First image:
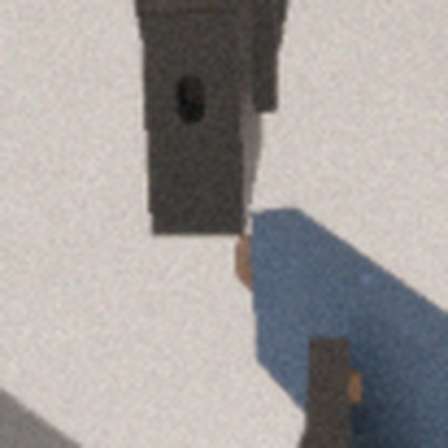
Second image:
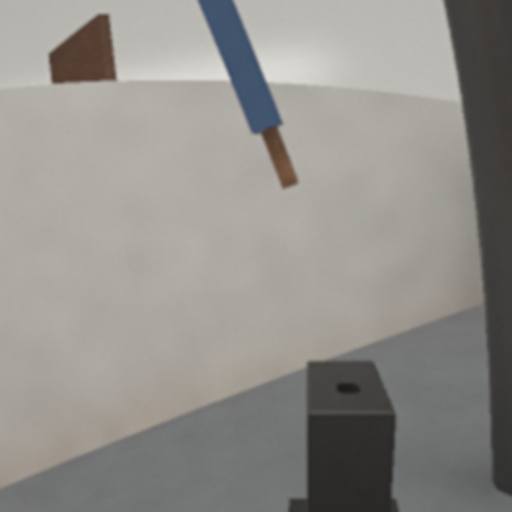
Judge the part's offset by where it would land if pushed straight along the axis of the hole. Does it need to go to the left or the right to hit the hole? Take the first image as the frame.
left
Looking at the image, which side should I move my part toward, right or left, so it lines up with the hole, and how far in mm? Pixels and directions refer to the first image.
Left, 10.2 mm
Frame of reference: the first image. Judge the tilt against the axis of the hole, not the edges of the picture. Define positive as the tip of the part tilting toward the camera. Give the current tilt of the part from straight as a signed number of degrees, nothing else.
-12
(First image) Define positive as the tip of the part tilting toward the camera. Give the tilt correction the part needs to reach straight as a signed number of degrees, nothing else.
12
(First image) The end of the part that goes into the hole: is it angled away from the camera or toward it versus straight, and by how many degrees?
Away from the camera, 12°
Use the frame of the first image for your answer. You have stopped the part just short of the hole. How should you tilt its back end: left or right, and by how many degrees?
Left, 18°
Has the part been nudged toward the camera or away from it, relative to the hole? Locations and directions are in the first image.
Away from it
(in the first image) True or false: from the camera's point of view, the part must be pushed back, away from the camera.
False
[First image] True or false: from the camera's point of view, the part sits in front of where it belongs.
False
